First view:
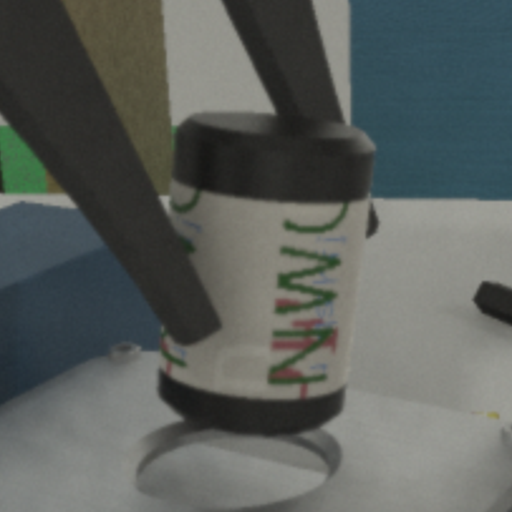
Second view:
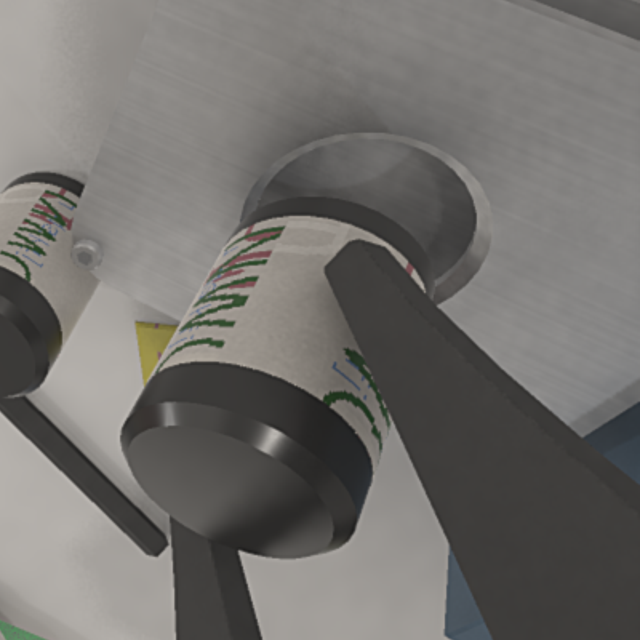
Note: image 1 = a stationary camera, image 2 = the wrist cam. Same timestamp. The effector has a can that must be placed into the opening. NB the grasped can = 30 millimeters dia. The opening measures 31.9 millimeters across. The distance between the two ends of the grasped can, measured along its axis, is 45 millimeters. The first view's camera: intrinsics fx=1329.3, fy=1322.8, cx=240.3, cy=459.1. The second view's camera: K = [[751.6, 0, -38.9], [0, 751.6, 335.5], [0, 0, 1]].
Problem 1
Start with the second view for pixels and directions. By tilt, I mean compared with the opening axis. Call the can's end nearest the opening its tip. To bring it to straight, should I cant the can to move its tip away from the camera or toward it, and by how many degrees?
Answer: Tip away from the camera, 6°
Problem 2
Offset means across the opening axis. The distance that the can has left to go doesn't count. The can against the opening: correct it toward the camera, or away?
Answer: toward the camera
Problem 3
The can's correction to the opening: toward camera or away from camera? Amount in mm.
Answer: Toward camera, 0.9 mm.
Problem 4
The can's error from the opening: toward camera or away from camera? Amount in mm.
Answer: Away from camera, 0.9 mm.
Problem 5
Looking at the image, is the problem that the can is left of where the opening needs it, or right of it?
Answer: It's left of it.
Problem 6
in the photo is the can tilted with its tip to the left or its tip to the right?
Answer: right
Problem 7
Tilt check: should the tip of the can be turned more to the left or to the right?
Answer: left
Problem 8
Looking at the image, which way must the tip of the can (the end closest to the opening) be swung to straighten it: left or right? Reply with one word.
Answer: left
